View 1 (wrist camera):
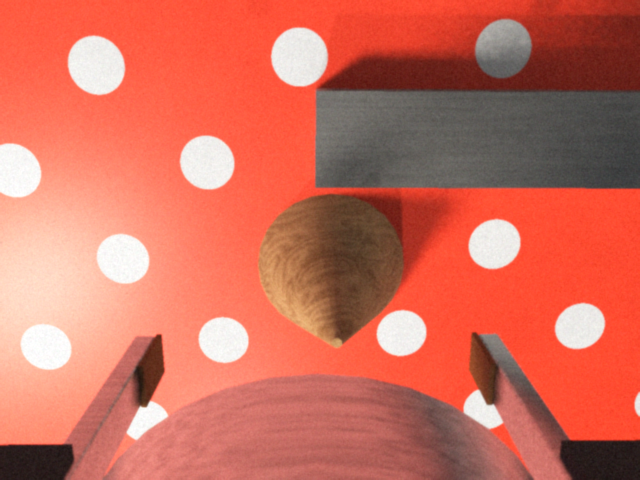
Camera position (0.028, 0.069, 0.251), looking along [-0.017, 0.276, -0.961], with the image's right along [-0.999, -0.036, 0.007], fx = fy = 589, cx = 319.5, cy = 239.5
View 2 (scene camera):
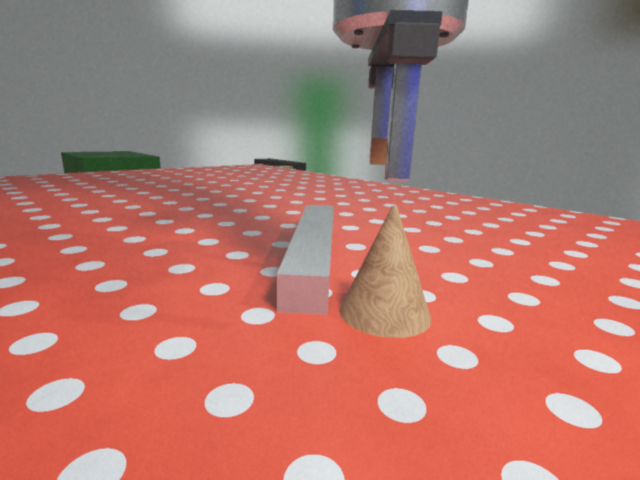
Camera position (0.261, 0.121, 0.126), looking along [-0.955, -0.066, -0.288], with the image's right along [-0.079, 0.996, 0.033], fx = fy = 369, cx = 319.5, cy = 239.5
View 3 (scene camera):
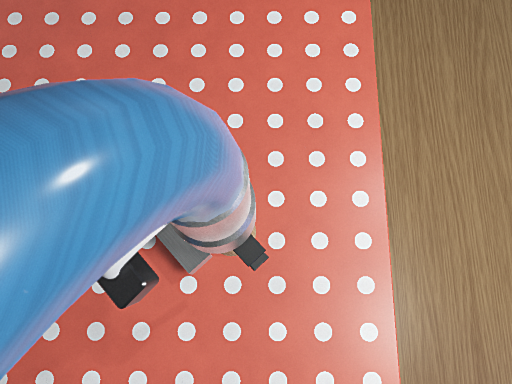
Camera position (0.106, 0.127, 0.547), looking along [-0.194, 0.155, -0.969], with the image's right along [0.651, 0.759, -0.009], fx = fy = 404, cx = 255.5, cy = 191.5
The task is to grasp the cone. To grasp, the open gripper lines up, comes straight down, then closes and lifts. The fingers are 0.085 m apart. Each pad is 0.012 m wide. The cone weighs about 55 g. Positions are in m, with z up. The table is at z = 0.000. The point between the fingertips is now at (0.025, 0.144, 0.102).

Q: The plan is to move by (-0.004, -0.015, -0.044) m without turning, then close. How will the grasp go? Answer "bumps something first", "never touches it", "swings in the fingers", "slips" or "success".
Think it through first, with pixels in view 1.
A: Open fingertips: (205, 254) and (453, 253)
Their height above the table: 0.058 m
Way in: clear.
Between the pads: nothing. They close 0.008 m to the side of it.
Answer: never touches it
